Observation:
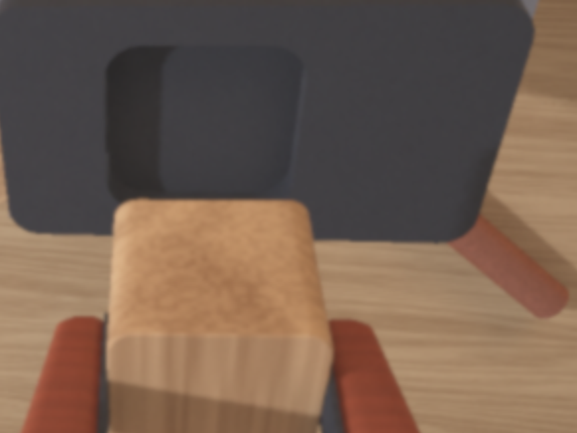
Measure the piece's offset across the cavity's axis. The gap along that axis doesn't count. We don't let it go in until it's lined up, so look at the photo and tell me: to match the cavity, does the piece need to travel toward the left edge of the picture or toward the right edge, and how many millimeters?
Toward the left edge, 0.8 mm
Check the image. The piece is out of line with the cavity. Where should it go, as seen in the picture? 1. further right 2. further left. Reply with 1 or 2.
2
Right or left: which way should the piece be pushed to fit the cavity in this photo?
It should be pushed to the left.
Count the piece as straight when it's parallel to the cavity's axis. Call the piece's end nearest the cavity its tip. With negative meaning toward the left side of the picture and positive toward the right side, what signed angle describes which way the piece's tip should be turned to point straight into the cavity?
+1.7°
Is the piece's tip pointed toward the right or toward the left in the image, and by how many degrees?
Toward the left, 1.7°
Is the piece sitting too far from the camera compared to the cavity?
Yes
